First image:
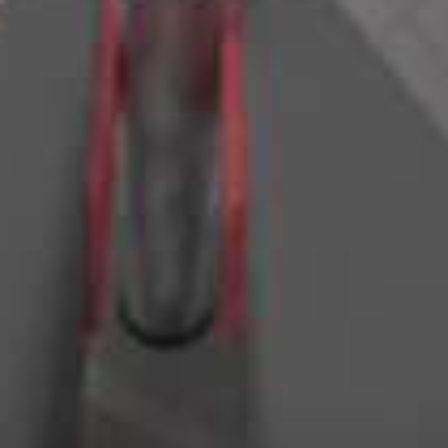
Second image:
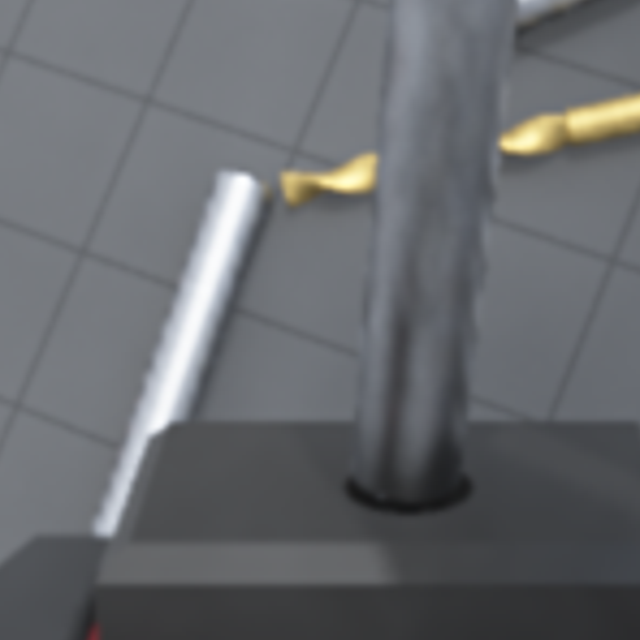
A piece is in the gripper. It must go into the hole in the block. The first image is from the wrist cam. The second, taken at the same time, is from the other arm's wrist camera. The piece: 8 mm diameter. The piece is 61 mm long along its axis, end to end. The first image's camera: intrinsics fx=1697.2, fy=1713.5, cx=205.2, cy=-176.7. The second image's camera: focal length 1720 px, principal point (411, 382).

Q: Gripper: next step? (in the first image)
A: Swing the piece's back end 10° further from the camera, pivoting on its tip. Then guide it straight in.
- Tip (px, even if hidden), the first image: (166, 298)
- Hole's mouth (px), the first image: (167, 306)
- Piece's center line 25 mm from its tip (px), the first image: (168, 179)
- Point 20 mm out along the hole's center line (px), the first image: (169, 181)
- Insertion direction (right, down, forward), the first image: [-0.03, 0.75, 0.66]
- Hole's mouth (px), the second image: (408, 486)
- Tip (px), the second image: (405, 475)
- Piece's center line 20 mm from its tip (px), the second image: (430, 226)
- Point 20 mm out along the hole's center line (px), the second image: (408, 222)
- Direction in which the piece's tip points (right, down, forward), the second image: [-0.09, 0.86, 0.50]
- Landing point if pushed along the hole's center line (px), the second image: (405, 485)
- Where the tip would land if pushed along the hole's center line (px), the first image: (166, 303)
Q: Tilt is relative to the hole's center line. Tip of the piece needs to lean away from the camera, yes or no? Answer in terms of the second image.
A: No
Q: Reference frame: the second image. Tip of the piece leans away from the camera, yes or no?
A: Yes
